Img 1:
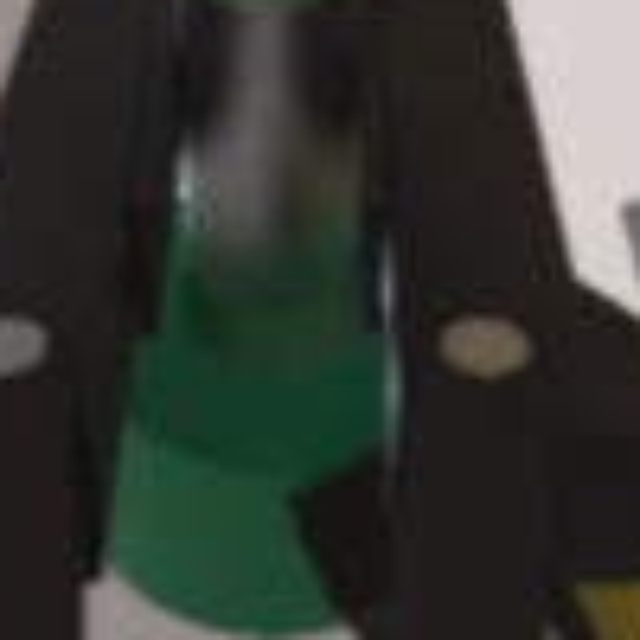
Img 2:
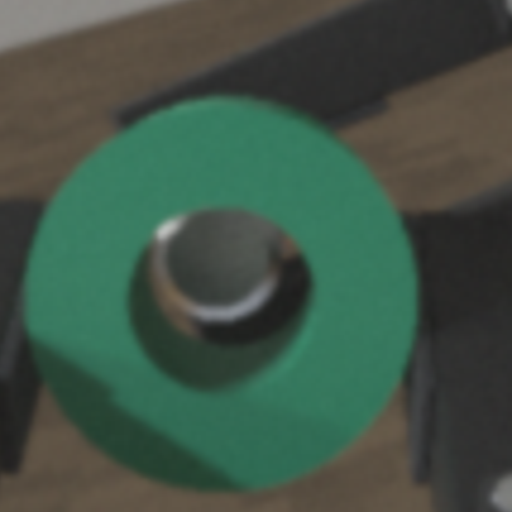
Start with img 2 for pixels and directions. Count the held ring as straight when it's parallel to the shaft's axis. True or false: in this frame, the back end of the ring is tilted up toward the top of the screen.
True
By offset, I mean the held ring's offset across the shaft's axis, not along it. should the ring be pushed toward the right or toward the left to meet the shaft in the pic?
toward the left
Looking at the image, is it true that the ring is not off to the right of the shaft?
No
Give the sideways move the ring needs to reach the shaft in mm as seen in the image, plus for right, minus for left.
-1.6 mm
